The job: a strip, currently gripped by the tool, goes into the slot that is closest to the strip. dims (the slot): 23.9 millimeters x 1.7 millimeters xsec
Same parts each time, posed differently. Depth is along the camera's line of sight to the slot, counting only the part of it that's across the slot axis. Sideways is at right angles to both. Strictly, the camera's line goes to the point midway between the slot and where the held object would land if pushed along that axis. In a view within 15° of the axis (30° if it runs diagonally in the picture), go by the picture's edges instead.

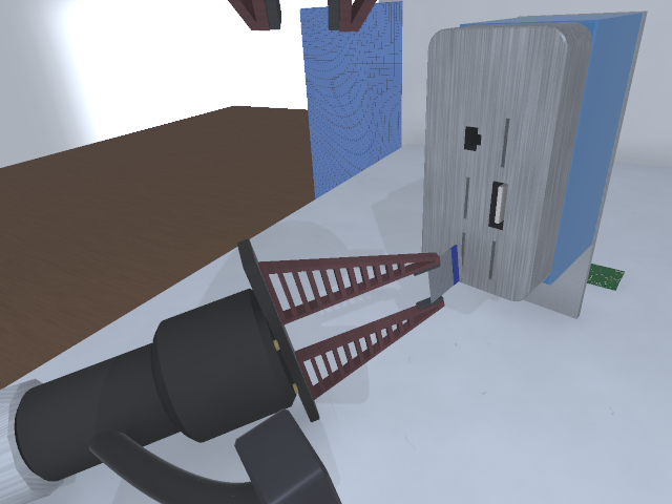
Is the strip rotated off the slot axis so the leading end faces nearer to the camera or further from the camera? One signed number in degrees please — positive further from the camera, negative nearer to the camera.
-1

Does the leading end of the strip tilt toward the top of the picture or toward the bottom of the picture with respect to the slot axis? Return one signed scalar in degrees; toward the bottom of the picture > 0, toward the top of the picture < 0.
-2

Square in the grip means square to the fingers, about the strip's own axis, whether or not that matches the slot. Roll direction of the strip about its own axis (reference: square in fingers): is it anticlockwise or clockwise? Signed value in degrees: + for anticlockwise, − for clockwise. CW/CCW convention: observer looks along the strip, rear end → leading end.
7

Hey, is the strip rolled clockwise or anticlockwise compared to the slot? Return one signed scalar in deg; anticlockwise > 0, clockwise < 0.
7

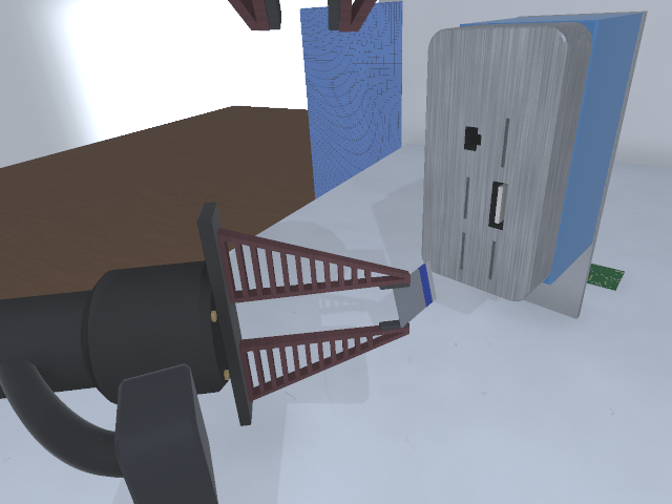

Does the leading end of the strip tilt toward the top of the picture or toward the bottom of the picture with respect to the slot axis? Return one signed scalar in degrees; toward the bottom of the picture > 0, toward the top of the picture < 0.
-3

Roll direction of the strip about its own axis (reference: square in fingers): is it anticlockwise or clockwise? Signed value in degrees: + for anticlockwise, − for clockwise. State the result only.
12

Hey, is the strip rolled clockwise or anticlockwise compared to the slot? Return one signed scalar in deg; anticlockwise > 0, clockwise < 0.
12
